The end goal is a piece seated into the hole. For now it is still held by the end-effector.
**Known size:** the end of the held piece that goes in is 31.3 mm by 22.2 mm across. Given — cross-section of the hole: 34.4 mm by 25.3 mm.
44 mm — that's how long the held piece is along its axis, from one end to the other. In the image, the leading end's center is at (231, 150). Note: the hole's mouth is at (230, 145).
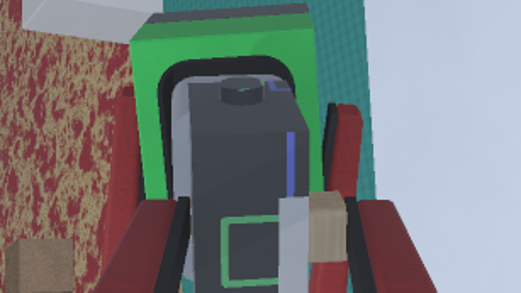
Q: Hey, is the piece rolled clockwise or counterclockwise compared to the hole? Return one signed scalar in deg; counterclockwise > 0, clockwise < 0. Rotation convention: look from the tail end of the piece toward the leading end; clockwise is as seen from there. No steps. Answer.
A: -4
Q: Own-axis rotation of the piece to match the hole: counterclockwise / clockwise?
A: Counterclockwise
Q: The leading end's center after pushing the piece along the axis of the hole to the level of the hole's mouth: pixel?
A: (232, 144)
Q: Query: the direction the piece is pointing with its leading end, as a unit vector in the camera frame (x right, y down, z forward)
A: [-0.12, -0.26, 0.96]
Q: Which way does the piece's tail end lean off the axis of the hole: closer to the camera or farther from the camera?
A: Farther
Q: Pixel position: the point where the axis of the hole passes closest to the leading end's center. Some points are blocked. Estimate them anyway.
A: (229, 152)
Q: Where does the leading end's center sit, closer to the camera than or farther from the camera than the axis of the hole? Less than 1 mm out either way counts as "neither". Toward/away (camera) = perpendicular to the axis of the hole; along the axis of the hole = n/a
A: neither
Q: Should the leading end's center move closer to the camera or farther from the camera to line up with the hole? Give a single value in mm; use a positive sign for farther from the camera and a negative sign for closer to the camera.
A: +0.4
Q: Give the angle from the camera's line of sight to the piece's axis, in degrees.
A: 21
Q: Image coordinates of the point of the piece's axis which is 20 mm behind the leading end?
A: (239, 192)
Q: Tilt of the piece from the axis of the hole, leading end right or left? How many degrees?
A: 7 deg left
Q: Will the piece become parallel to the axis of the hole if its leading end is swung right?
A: Yes
